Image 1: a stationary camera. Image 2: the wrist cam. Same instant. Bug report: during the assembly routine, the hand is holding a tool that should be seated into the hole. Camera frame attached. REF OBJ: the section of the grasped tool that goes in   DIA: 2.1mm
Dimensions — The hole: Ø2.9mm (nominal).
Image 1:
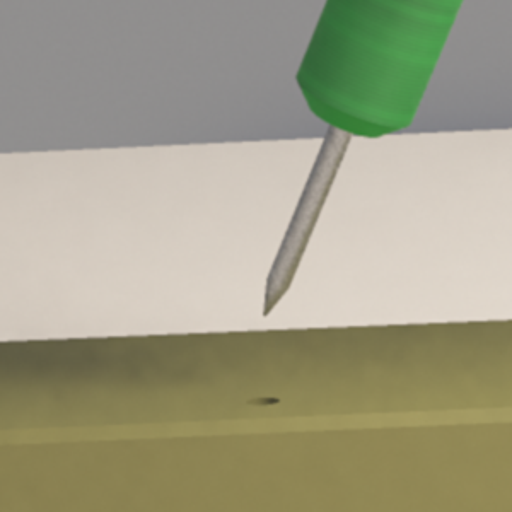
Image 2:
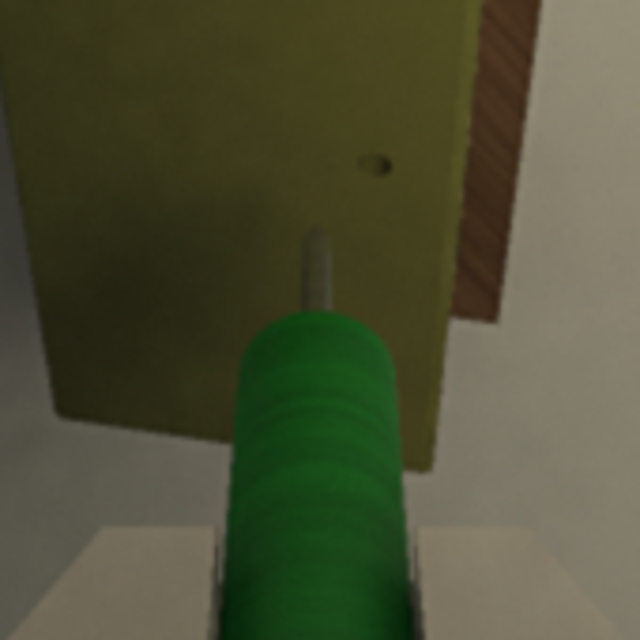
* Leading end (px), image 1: [264, 315]
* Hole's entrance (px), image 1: [263, 401]
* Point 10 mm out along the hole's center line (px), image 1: [257, 286]
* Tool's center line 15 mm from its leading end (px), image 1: [328, 160]
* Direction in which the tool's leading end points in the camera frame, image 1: [-0.39, 0.87, 0.29]
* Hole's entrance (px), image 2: [374, 164]
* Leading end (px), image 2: [316, 223]
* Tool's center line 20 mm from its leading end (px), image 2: [316, 373]
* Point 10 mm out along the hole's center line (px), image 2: [357, 267]
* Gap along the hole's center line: 6.7 mm
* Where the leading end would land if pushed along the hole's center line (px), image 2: [329, 156]
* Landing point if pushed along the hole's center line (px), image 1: [268, 391]
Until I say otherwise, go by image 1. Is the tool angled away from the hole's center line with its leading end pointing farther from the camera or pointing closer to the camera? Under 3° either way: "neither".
Farther
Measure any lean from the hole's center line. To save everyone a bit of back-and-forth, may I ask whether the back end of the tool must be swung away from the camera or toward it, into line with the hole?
Away
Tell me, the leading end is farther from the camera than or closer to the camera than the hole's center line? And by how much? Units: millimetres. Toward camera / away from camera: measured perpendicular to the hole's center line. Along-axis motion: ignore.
3.7 mm farther
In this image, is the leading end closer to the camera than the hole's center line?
No
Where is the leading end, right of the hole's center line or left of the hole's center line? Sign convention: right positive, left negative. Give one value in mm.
0.5
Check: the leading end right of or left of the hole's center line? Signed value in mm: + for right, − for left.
0.5
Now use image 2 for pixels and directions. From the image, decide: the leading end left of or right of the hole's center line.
Left
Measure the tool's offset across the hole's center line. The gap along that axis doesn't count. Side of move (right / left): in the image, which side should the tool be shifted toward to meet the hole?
Right
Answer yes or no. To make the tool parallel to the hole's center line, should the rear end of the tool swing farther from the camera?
Yes
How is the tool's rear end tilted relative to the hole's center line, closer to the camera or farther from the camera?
Closer
